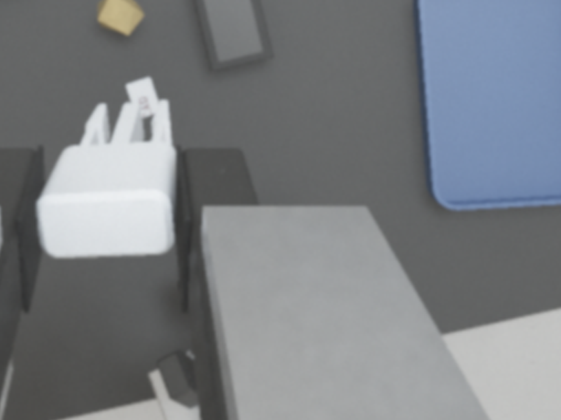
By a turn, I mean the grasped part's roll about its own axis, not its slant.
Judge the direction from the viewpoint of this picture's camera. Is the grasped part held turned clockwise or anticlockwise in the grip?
Anticlockwise
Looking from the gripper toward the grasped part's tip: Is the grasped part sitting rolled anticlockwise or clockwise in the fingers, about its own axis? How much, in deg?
6° anticlockwise
